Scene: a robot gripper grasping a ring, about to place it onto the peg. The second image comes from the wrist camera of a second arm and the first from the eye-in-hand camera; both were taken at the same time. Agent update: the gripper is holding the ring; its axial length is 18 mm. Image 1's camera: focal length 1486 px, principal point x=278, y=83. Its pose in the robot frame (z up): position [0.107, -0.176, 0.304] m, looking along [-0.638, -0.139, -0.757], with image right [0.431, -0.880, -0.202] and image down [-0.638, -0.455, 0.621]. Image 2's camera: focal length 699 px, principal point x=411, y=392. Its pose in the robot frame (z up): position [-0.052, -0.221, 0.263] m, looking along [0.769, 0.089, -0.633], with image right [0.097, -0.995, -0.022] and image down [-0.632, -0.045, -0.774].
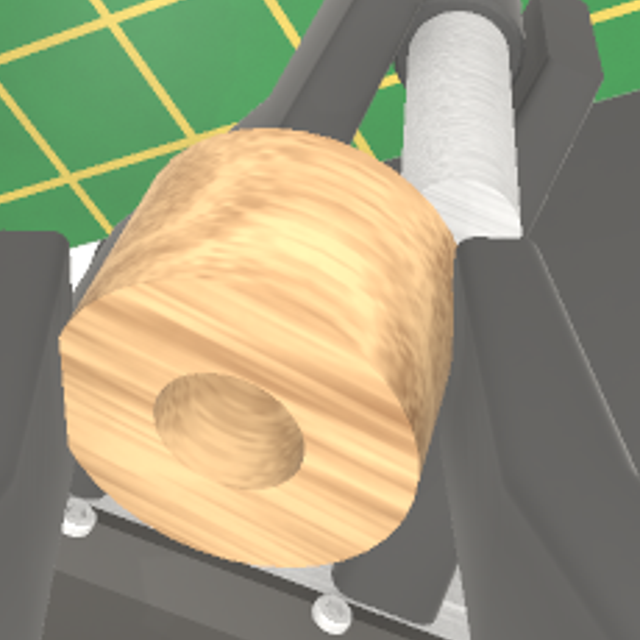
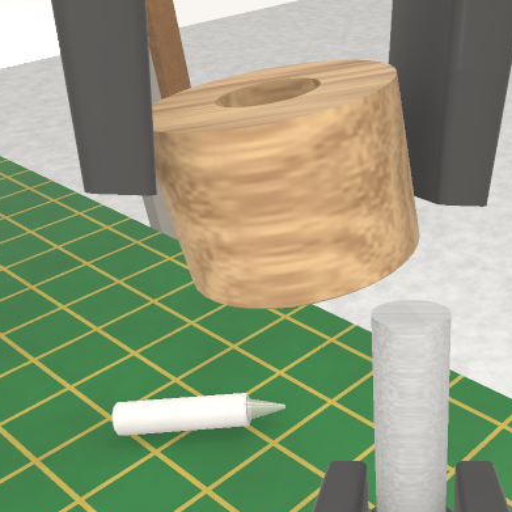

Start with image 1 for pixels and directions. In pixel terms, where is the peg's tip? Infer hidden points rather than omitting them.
x=459, y=232

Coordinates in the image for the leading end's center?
x=299, y=267

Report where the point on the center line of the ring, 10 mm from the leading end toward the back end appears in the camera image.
x=263, y=351

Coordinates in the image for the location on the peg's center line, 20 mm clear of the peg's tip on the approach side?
x=460, y=383

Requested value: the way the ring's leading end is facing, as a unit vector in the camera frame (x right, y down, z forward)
[0.29, -0.53, 0.80]

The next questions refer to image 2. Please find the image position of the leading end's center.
x=307, y=253

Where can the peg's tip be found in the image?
x=411, y=313

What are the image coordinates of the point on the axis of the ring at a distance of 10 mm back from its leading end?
x=287, y=171

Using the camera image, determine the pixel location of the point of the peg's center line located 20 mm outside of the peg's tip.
x=411, y=152

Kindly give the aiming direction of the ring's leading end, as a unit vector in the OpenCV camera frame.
[0.14, 0.80, 0.58]

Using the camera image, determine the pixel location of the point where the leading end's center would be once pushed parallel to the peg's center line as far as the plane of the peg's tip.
x=312, y=322

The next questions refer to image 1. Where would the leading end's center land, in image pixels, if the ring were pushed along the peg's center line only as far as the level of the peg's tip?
x=309, y=208

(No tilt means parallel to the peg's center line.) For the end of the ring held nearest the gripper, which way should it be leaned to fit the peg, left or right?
right

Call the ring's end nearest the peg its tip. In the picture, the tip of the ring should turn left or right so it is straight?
left

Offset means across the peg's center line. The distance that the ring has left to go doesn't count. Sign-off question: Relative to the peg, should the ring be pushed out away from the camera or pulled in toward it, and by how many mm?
Out away from the camera, 1 mm

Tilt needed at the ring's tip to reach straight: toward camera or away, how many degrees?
Away, 6°

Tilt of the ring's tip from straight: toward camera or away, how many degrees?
Toward, 6°

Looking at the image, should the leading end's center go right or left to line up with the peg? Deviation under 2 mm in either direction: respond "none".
right

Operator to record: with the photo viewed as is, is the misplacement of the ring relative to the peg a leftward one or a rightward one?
Leftward
